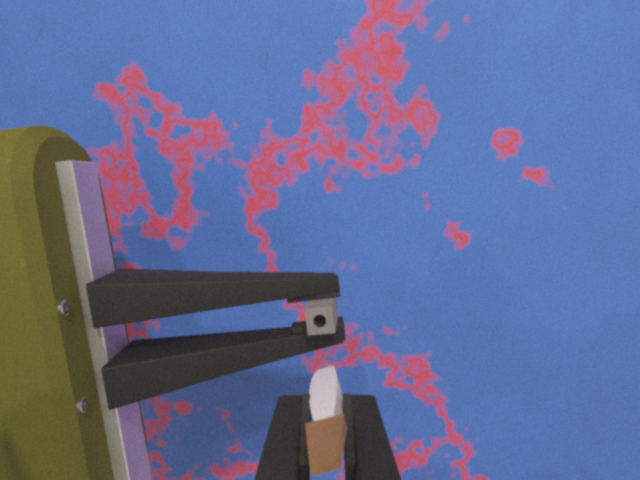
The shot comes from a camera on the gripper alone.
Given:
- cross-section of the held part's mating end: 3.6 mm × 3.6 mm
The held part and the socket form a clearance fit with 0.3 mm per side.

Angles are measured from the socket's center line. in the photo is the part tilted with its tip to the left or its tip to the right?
left

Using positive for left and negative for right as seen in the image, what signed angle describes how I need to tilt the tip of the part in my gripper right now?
-2°

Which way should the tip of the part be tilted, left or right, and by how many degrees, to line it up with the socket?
Right, 2 degrees

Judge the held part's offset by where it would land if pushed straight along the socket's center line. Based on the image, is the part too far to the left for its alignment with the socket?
No

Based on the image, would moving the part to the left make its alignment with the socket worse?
No

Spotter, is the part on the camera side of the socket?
No

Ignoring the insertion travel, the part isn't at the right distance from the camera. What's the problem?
It's too far from the camera.

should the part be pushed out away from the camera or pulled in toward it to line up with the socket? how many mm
pulled in toward the camera, 7 mm

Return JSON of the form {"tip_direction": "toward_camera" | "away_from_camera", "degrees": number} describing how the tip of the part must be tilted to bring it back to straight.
{"tip_direction": "toward_camera", "degrees": 6}
